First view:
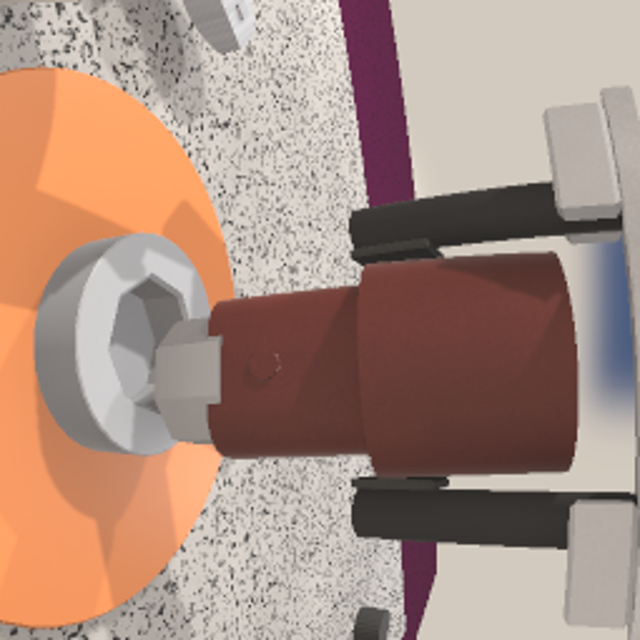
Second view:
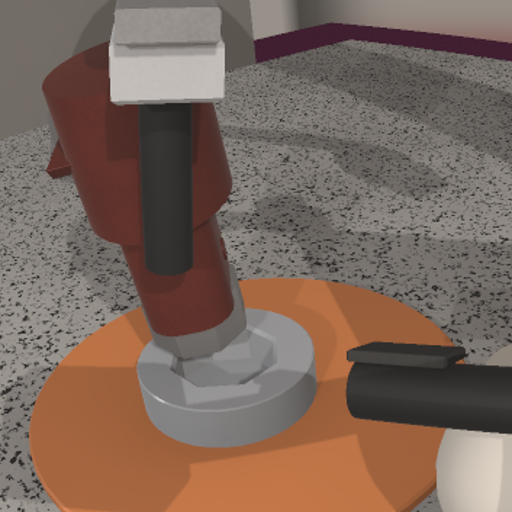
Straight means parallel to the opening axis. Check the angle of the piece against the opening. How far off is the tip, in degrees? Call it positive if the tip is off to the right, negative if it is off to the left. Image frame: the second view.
+7°

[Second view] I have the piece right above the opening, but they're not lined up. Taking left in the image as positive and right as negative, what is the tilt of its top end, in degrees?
7°

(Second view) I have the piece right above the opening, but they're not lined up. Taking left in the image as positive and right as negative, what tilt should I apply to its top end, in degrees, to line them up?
-7°

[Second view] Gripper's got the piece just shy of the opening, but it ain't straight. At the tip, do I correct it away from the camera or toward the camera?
Toward

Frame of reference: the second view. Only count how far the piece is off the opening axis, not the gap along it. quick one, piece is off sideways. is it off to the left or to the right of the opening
to the left

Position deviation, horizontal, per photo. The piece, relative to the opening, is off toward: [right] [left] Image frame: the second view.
Left

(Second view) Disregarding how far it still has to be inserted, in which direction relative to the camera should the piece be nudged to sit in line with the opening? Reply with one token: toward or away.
toward

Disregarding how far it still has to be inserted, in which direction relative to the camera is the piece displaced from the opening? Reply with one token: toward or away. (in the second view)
away

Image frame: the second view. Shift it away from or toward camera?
Toward
